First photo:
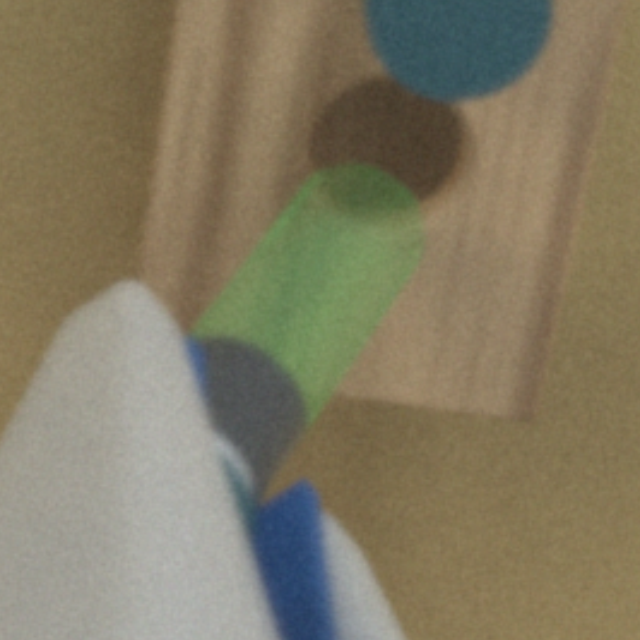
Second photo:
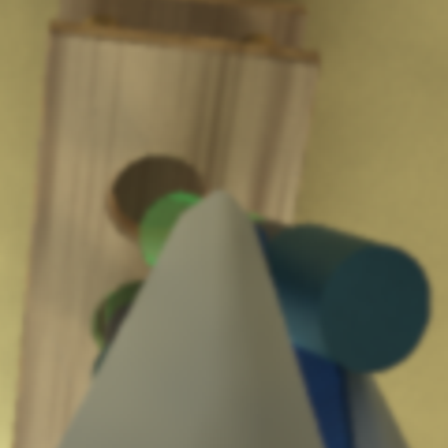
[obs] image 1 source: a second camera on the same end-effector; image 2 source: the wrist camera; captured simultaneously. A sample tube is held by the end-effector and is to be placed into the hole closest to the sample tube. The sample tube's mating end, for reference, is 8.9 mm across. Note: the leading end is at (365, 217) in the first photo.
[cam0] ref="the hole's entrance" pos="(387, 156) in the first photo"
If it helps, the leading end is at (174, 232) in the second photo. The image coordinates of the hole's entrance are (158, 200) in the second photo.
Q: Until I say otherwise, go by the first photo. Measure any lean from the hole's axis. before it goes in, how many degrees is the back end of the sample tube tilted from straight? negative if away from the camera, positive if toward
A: -11°
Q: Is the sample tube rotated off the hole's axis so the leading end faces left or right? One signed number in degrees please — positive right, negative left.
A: 27
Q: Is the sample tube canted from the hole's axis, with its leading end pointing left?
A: no
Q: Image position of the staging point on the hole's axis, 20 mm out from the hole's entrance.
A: (405, 258)
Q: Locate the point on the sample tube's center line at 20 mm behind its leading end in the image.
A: (238, 396)
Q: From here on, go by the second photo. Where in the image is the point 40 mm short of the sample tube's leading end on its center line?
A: (368, 306)
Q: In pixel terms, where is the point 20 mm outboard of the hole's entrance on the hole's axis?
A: (154, 283)
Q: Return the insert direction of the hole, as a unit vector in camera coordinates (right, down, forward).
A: [-0.04, -0.39, 0.92]
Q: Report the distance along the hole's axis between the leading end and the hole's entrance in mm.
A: 10.1 mm
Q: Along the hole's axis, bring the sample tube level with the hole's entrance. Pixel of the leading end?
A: (175, 193)
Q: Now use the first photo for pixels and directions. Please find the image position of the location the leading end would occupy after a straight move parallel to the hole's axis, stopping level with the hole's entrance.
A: (359, 168)
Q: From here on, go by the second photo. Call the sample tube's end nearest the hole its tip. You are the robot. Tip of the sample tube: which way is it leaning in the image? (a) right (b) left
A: b
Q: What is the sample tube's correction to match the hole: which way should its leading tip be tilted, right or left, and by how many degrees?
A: Right, 23 degrees
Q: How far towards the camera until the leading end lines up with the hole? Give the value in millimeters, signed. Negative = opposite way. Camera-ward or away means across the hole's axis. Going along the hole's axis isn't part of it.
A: -1.0
